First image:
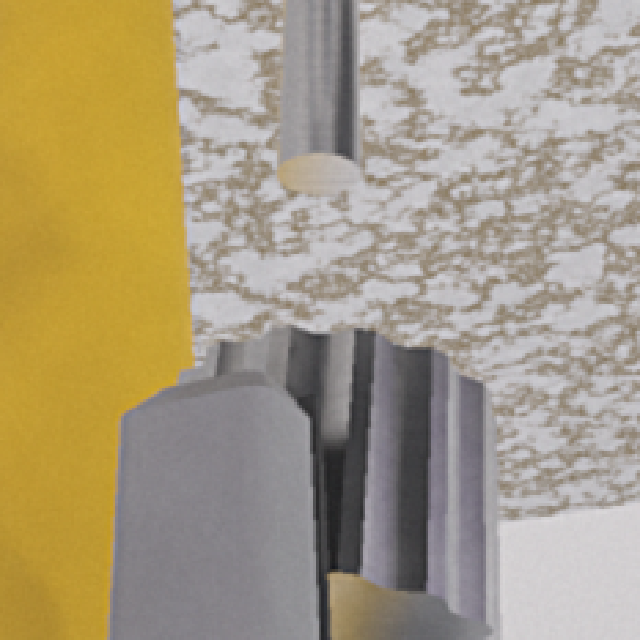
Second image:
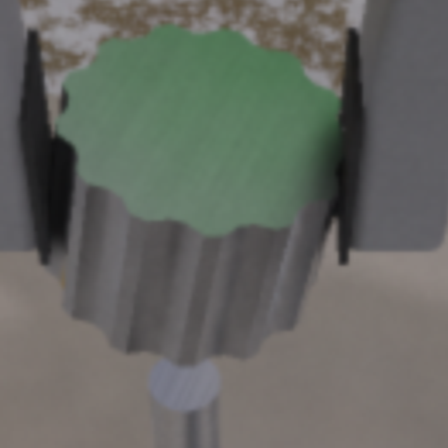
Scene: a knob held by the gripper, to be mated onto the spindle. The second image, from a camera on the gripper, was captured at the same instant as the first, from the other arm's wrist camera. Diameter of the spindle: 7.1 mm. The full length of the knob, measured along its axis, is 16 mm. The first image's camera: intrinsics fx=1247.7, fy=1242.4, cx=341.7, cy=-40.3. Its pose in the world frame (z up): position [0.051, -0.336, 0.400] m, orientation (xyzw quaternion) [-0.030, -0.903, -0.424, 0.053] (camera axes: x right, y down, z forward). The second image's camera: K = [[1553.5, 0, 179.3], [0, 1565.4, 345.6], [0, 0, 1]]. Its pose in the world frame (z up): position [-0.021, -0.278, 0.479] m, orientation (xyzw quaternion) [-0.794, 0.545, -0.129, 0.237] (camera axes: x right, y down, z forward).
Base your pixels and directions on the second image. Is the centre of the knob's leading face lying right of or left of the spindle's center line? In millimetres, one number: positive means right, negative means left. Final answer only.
0
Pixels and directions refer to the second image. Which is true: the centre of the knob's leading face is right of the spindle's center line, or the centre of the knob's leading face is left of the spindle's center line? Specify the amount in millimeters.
0 mm
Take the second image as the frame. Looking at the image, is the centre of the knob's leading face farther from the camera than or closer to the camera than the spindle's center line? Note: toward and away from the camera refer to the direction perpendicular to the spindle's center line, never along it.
closer
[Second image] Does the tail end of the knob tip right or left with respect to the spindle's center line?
right
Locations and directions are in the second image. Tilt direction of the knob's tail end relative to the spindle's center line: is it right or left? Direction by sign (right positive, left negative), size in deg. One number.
8
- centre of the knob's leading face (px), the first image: (335,409)
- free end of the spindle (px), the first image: (318,174)
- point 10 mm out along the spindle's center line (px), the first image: (317,285)
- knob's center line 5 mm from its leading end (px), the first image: (329,475)
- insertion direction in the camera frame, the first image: [0.00, -0.78, 0.63]
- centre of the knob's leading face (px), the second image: (179,258)
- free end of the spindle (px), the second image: (184,381)
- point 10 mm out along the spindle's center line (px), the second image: (183,317)
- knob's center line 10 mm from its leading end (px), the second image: (195,177)
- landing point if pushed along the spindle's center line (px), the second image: (183,394)
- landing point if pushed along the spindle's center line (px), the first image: (336,172)
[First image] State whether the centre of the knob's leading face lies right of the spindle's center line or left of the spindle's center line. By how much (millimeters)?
1 mm right
